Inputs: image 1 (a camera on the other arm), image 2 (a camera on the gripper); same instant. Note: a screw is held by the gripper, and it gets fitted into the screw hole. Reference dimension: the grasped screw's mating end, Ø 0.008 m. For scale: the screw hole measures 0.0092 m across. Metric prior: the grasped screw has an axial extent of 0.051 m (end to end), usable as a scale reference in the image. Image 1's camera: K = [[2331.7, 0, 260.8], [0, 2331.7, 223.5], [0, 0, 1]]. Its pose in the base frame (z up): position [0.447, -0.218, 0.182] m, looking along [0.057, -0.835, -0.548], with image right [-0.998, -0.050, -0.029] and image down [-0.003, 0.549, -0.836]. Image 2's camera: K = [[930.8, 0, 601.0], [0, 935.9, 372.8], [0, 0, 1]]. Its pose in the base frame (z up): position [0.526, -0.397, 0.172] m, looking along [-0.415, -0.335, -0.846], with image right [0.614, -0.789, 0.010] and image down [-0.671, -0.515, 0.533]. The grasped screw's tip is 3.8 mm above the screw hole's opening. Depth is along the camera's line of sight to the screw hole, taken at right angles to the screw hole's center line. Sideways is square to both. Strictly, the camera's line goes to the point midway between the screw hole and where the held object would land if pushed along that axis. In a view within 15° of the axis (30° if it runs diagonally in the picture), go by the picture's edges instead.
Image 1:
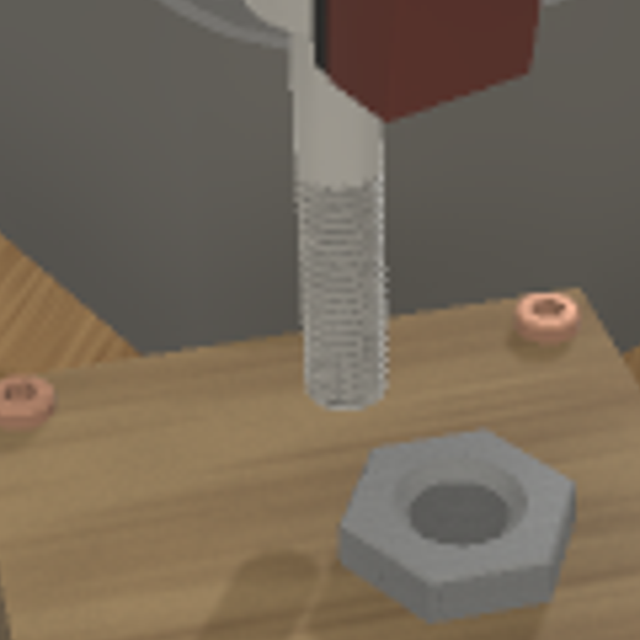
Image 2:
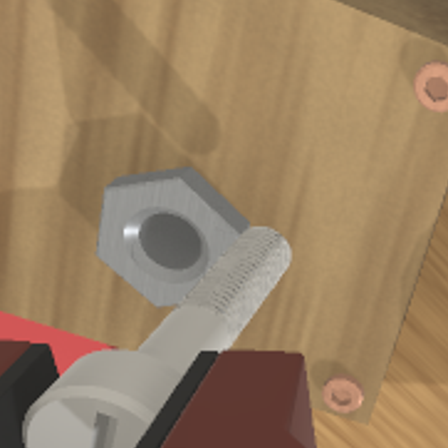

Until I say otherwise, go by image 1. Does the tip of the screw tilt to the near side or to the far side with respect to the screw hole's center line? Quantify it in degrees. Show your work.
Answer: If it were straight, the screw would be seen about 53° from end-on
It's seen about 51° from end-on
Its back end leans 53 - 51 = 2° to the near side, so its tip points to the far side
Answer: Far side, 2°
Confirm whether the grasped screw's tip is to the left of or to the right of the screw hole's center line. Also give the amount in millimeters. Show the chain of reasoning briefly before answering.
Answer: Tip at (346, 387), screw hole at (459, 500)
Gap along the axis ≈ 3.8 mm
Pushed straight in, it lands at (346, 418)
Its miss has a component of 113.2 px left
Scale that way ≈ 10.74 px/mm
Offset = 113.2 / 10.74 = 10.5 mm
Answer: Left, 10.5 mm
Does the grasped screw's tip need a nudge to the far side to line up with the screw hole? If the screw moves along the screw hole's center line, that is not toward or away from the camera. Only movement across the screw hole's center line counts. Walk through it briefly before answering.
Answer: Image 1: tip at (346, 387), screw hole at (459, 500)
Image 2: tip at (265, 250), screw hole at (166, 246)
Let g be the gap along the axis, d the offset away from image 1's camera, and s the offset to the right in image 1
s ≈ -10.5 mm
In image 1 it looks 10.3 mm out along the axis: 0.77 g + 0.64 d + 0.02 s = 10.3
In image 2 it looks 10.0 mm across the axis (right is positive): 0.99 d + 0.16 s = 10.0
Solving: g = 3.8 mm, d = 11.8 mm
Answer: No
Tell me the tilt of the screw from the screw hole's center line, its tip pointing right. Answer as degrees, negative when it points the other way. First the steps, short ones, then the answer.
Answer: Tip at (346, 387)
30 mm back along its center line: (337, 119)
If it were straight, that would be at (343, 113)
The difference has a component of 5.0 px left
At about 11.44 px/mm, that's 5.0 / 11.44 = 0.4 mm
Its back end leans asin(0.4 / 30) = 1° that way, so its tip points right
Answer: +1
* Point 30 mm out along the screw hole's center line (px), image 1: (465, 224)
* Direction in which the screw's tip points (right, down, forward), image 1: [0.05, 0.82, 0.57]
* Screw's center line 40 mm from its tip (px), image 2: (146, 397)
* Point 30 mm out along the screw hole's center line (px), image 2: (71, 350)
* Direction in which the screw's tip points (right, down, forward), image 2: [0.01, -0.51, 0.86]
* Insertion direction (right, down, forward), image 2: [-0.01, -0.53, 0.85]
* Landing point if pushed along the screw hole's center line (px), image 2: (272, 239)
